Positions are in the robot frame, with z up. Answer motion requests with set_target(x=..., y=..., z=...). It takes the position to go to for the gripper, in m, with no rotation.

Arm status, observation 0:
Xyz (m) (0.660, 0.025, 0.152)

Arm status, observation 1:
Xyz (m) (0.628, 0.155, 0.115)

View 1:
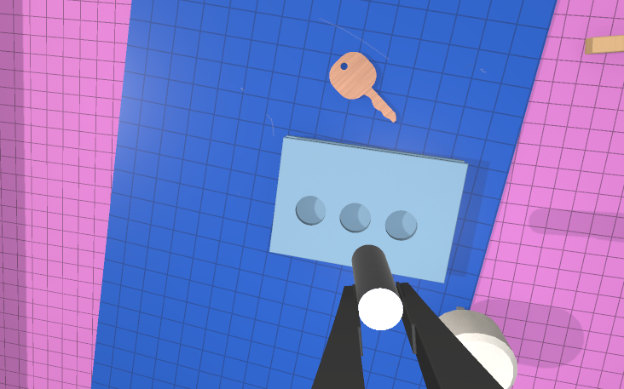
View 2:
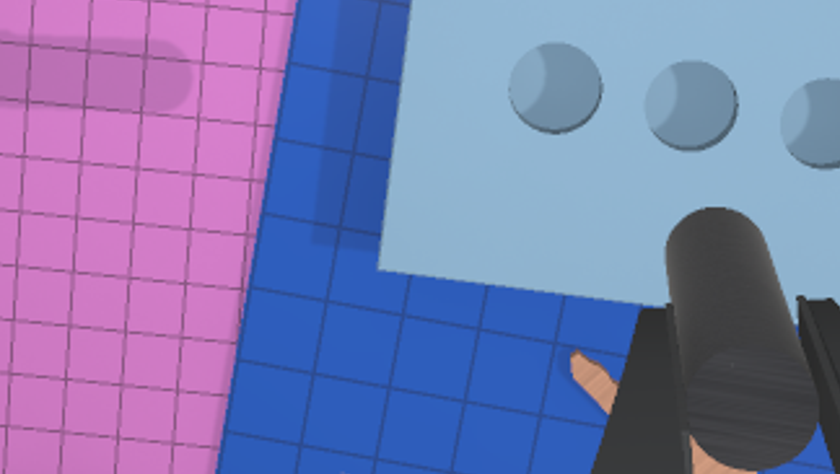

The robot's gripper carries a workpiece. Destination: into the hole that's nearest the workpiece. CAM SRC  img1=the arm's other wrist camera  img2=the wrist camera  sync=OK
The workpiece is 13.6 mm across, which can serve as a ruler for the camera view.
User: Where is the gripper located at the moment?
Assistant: (0.628, 0.155, 0.115)
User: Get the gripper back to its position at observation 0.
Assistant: set_target(x=0.660, y=0.025, z=0.152)
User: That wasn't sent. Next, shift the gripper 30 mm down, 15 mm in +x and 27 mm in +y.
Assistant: set_target(x=0.643, y=0.182, z=0.085)
